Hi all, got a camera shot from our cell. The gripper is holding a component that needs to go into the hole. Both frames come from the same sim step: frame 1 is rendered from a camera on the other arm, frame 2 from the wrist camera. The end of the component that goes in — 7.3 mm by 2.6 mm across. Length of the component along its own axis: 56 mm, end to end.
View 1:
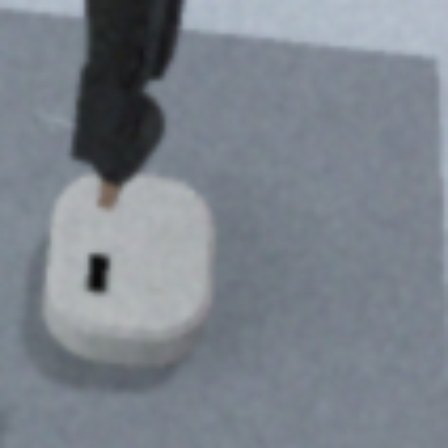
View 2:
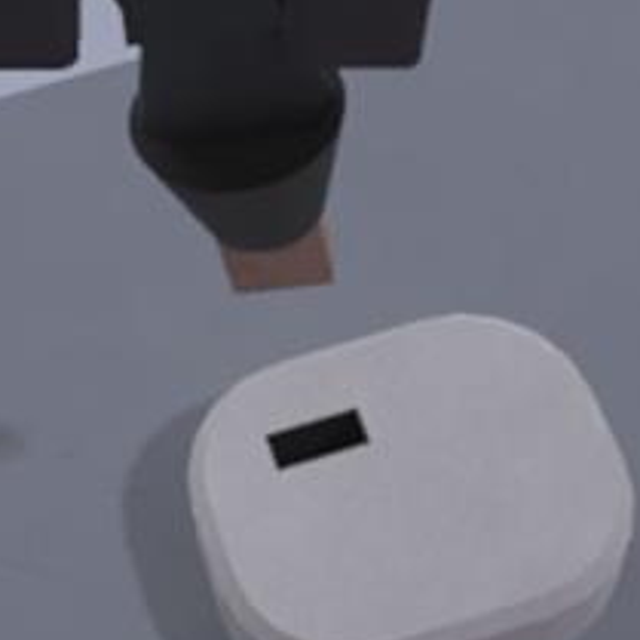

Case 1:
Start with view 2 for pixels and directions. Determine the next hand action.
Swing the component's rear end 6° right, pivoting on its tip. Roll it 16° counterclockwise, as seen from its rear end. Move the component 1.9 mm right and 0.6 mm to the far side. Then guide it straight in.

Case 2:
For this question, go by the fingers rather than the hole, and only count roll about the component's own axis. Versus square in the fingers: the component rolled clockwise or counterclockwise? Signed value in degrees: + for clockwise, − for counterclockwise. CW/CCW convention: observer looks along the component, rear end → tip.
0

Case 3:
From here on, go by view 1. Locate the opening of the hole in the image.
(98, 273)

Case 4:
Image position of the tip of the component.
(112, 191)

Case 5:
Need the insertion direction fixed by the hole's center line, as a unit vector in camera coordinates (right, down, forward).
[-0.08, 0.51, 0.86]

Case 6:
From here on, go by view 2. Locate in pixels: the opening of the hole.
(317, 439)

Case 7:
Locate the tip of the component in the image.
(283, 274)

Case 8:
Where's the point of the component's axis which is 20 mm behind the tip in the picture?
(236, 111)

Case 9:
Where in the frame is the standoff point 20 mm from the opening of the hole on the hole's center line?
(311, 315)

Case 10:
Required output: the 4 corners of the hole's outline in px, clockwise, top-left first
(264, 435), (356, 407), (371, 443), (277, 471)

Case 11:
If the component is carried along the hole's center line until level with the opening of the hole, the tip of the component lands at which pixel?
(295, 446)

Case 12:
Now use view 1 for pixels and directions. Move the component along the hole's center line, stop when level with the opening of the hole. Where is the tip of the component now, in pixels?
(97, 282)

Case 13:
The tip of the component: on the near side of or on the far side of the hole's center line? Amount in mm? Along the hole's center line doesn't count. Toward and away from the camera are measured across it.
Near side, 1.9 mm

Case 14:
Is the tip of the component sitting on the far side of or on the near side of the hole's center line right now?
Near side
